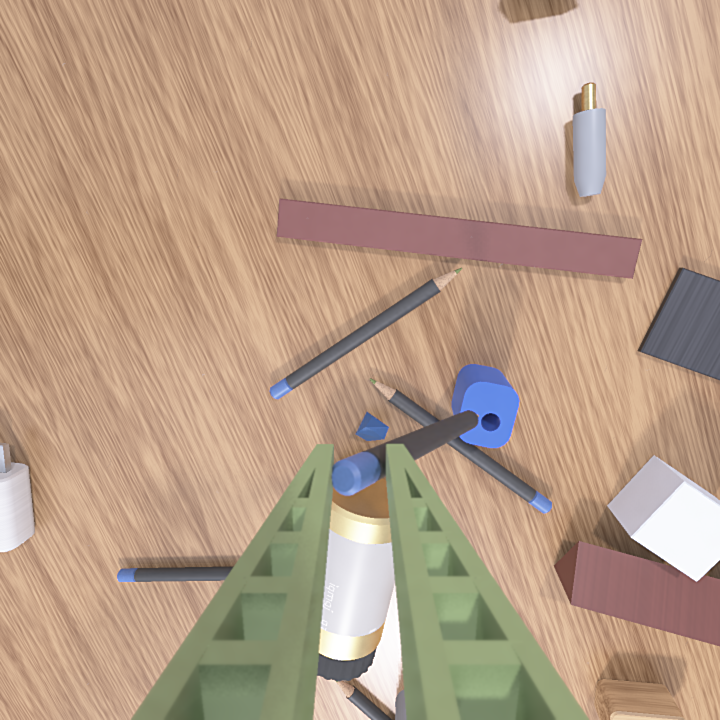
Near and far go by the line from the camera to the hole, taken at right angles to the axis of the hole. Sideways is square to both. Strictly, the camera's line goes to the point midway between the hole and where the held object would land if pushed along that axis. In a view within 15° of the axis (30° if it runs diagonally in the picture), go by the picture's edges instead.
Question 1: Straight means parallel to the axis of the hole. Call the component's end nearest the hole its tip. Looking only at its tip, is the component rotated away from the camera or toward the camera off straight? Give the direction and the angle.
Away from the camera, 19°
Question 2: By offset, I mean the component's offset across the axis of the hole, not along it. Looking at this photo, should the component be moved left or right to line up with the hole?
It should be moved right.
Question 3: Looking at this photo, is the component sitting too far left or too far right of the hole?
It's sitting too far left.
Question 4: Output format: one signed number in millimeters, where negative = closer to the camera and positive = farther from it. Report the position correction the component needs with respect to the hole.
8
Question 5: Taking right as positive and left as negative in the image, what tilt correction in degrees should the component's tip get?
-15°
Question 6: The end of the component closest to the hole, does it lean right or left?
It leans right.
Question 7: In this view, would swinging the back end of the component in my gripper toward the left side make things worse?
Yes
